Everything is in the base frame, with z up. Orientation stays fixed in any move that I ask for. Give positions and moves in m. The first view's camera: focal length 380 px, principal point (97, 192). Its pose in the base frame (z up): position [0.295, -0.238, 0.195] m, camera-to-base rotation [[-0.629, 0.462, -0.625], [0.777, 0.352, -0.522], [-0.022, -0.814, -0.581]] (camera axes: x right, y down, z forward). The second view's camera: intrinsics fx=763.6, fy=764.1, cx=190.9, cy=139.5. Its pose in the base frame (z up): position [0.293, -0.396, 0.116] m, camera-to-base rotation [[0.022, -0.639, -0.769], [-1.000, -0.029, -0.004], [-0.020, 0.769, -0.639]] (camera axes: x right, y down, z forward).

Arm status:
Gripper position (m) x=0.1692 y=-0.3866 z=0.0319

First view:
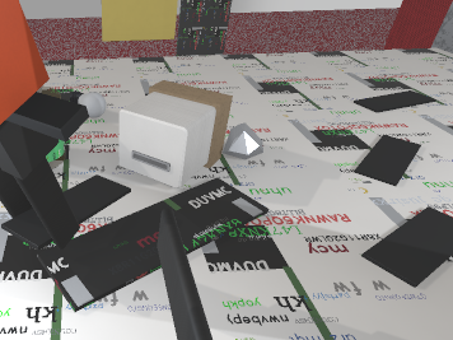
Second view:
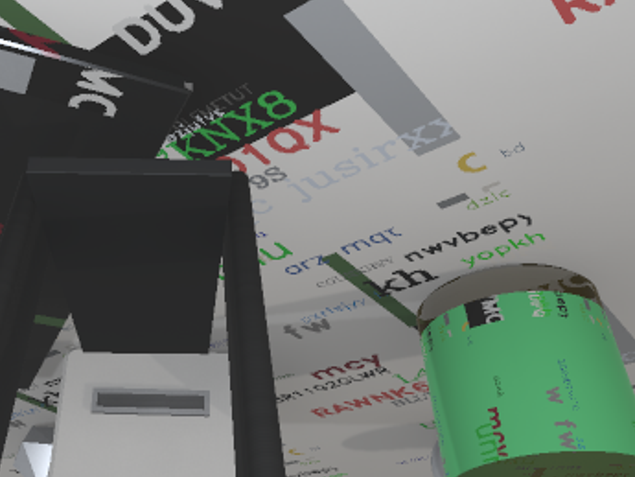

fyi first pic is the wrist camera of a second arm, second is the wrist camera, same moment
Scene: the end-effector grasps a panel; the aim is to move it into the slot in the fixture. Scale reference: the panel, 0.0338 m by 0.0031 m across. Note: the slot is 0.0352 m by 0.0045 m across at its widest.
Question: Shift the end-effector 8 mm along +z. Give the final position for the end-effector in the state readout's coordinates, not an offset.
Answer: x=0.1692 y=-0.3866 z=0.0399
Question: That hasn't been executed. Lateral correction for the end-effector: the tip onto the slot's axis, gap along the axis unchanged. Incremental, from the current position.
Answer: x=0.0000 y=0.0000 z=-0.0056
